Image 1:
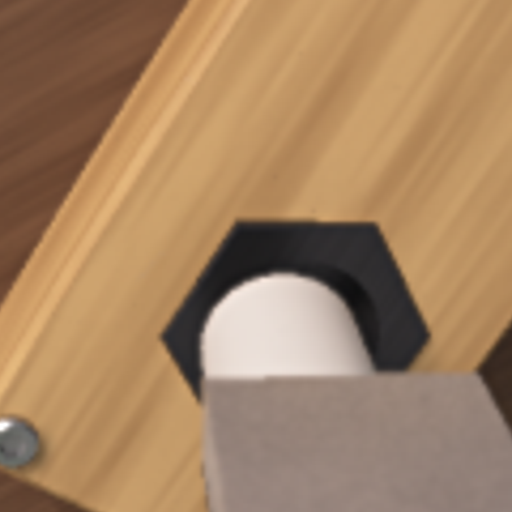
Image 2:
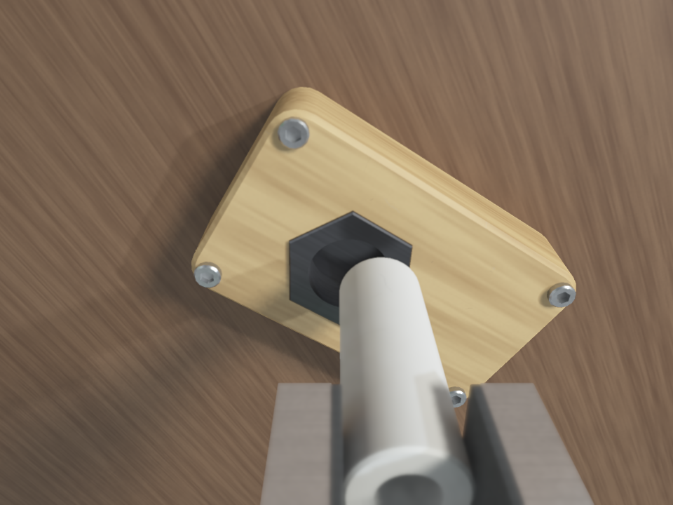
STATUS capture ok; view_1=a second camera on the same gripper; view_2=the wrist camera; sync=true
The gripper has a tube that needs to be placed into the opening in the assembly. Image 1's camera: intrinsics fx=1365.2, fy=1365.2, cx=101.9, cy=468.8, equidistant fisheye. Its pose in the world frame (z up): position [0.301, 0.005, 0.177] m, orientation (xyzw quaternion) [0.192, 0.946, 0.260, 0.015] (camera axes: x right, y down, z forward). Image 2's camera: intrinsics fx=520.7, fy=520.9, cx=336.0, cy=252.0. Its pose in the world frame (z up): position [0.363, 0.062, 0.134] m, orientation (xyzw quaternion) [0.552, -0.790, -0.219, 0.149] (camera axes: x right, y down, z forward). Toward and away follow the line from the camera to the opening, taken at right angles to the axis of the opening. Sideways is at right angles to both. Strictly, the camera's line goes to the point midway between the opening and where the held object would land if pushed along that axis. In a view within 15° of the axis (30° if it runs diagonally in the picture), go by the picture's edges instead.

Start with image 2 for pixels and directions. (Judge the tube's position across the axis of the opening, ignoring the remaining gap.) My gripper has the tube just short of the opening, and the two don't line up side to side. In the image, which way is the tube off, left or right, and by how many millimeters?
Right, 6.9 mm

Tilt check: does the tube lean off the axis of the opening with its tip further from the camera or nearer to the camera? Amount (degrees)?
4° further

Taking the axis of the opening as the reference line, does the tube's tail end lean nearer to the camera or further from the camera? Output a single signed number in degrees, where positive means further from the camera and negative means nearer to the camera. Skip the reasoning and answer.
-4

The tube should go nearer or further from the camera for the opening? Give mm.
Further, 5.3 mm.
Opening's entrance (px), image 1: [299, 338]
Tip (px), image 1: [280, 348]
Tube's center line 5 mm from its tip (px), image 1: [285, 367]
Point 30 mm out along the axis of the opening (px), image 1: [354, 455]
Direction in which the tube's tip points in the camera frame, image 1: [0.00, -0.50, 0.87]
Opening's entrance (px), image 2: [349, 275]
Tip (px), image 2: [379, 293]
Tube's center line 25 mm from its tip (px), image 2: [389, 365]
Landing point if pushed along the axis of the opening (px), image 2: [375, 255]
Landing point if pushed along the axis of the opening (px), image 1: [255, 293]
